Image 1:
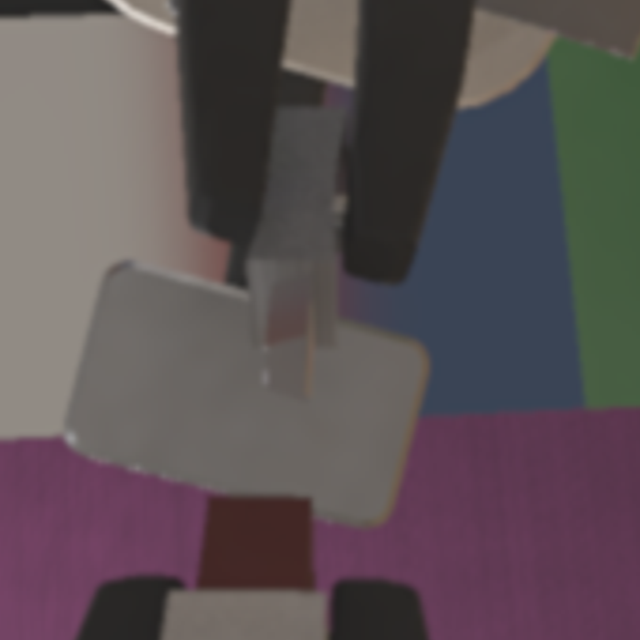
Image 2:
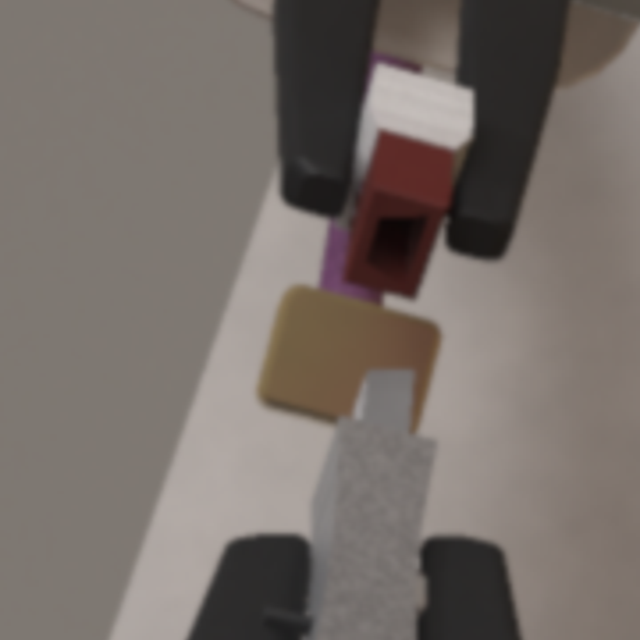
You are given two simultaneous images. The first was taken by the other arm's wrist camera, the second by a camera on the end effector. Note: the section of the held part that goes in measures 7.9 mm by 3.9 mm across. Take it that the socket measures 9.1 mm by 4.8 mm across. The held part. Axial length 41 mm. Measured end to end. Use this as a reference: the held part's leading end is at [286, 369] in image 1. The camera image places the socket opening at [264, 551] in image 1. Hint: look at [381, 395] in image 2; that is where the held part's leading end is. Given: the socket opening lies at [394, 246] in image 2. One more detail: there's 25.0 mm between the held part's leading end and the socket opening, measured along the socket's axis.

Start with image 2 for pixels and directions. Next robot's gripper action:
It's lined up and straight, so slide it straight in.
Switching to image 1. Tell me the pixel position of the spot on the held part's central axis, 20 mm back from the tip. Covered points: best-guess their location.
[298, 252]
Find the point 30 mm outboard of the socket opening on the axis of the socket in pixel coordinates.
[285, 336]
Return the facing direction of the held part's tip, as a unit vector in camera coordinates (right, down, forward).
[-0.02, 0.66, -0.75]
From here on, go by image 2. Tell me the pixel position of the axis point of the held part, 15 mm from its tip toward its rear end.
[370, 507]
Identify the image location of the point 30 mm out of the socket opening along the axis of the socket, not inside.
[373, 431]
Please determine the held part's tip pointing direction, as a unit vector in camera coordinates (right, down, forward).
[0.04, -0.65, 0.76]
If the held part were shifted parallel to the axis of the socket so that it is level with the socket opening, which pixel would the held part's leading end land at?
[398, 245]
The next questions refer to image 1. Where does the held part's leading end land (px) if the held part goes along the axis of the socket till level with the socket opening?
[268, 553]
